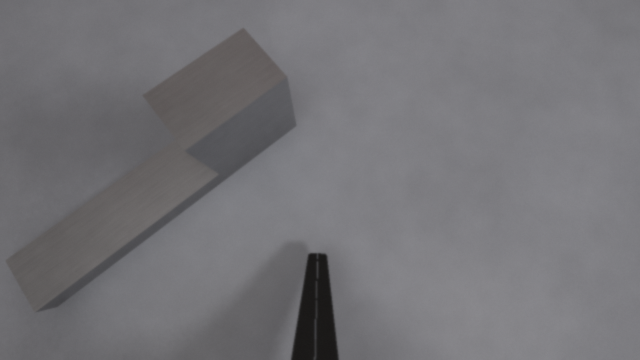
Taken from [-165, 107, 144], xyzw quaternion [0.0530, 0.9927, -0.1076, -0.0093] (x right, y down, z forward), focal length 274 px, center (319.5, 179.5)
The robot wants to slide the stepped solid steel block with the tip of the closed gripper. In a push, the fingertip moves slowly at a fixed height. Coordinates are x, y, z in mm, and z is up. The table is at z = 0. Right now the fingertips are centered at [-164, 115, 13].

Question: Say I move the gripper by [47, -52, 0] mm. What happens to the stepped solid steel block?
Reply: It slides along with almost no turn.

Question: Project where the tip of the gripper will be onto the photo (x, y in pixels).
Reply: [211, 160]

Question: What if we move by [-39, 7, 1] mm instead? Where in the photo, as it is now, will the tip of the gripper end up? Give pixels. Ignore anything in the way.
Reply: [404, 263]
